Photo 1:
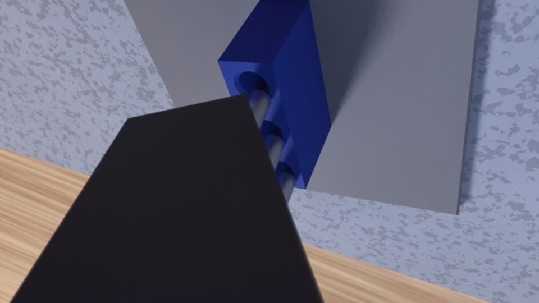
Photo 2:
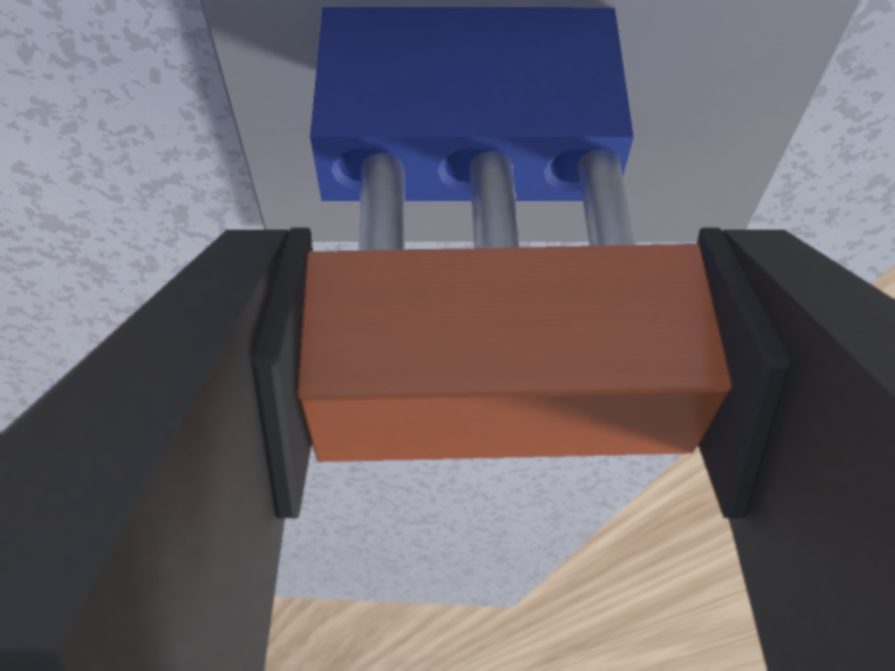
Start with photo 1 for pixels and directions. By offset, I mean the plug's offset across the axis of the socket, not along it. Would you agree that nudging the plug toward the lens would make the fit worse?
No
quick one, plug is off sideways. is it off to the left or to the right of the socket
to the right
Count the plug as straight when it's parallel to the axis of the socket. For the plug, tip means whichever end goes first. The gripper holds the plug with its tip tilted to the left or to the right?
The tip is tilted to the left.
